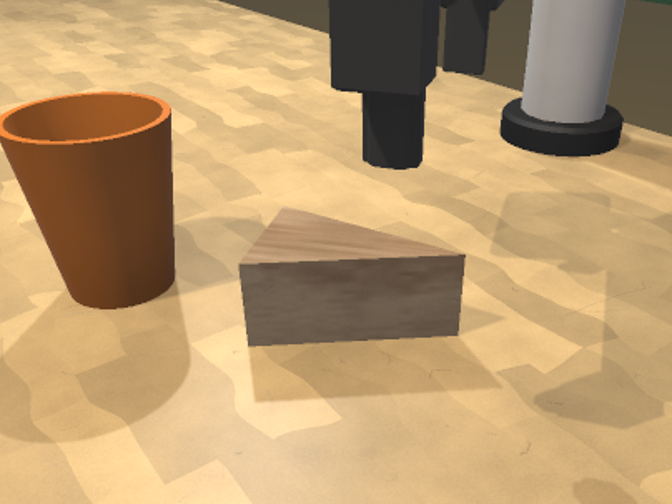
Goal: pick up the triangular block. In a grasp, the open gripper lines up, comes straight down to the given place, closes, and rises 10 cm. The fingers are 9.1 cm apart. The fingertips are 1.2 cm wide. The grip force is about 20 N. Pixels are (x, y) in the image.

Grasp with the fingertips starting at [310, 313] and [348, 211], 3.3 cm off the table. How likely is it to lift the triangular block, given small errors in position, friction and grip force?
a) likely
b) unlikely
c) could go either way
a
